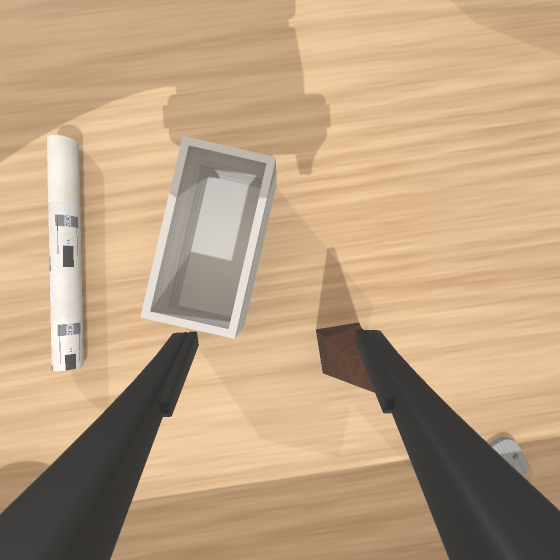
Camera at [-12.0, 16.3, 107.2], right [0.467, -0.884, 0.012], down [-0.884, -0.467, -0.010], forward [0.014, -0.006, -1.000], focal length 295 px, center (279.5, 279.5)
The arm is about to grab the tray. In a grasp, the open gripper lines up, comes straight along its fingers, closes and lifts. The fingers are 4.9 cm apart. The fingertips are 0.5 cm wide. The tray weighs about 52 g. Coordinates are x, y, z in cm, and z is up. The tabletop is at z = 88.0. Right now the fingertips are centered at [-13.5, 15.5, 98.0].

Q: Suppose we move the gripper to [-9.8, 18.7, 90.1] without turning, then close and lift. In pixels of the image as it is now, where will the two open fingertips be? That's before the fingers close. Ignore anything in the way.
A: [213, 229] and [298, 228]

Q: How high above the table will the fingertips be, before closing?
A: 2.1 cm

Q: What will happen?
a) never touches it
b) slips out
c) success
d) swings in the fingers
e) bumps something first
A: c
